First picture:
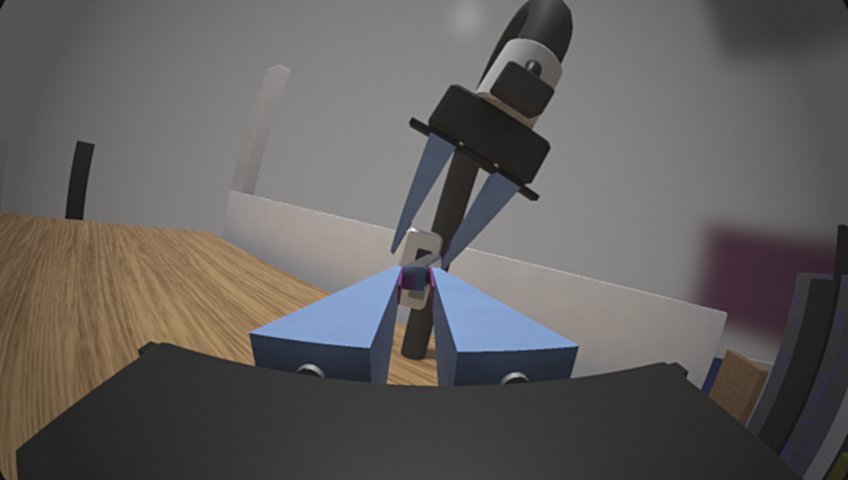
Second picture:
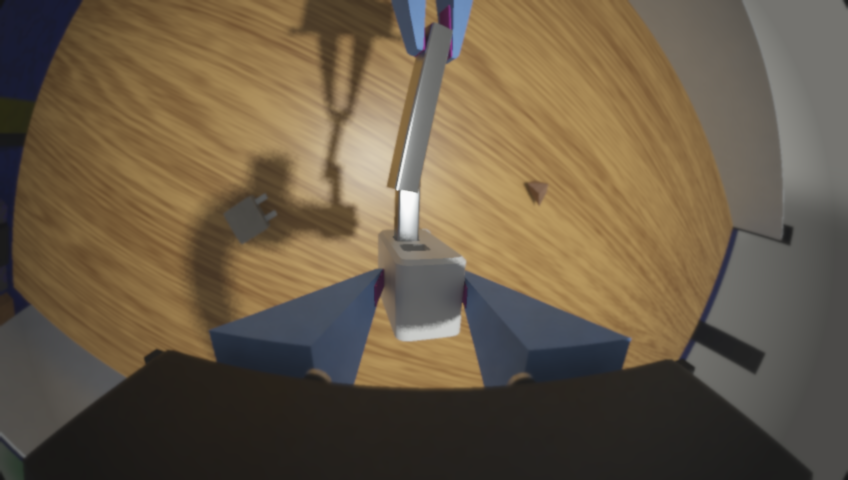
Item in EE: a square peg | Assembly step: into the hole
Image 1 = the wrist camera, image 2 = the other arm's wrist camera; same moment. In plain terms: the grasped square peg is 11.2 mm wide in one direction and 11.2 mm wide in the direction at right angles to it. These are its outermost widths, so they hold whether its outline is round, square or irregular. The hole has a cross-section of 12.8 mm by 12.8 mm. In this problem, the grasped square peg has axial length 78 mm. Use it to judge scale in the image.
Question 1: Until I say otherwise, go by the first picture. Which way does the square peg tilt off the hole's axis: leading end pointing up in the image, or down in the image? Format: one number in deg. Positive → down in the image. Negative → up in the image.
2

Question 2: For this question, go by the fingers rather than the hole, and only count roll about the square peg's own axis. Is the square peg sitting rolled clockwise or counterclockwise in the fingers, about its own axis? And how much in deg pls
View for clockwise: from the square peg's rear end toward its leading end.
0°

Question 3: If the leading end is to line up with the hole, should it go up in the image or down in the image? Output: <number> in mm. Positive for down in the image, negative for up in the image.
-0.7

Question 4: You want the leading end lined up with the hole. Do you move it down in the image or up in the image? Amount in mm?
0.7 mm up

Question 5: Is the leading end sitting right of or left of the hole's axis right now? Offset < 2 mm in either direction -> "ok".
right

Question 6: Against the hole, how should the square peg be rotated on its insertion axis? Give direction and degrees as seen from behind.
Clockwise 12°

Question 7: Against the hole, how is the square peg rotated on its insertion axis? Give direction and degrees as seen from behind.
Anticlockwise 12°

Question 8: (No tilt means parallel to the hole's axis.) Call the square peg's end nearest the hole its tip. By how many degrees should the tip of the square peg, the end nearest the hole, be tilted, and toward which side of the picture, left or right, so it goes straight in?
10° to the left

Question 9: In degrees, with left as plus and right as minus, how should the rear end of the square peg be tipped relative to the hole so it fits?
-10°

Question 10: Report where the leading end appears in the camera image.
[433, 262]

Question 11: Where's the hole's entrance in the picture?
[423, 257]

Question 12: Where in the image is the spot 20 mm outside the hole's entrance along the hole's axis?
[423, 260]

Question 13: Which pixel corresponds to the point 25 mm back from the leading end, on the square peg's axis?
[428, 266]

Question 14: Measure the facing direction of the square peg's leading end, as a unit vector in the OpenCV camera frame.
[0.15, -0.02, 0.99]

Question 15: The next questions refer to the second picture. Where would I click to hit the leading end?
[401, 190]

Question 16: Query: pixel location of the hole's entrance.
[414, 247]

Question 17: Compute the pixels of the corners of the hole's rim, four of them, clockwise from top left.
[398, 244], [424, 243], [432, 250], [403, 251]

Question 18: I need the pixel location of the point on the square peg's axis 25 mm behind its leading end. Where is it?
[413, 134]

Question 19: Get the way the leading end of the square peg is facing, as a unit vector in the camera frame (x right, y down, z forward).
[-0.21, 0.96, 0.17]

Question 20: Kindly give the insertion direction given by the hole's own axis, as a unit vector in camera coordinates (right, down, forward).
[-0.04, 0.97, 0.22]

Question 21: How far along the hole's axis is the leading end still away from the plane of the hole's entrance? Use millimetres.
26.0 mm

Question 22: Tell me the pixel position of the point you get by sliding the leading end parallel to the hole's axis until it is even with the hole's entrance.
[400, 248]

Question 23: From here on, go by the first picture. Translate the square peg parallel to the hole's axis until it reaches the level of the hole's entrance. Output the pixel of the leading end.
[432, 258]
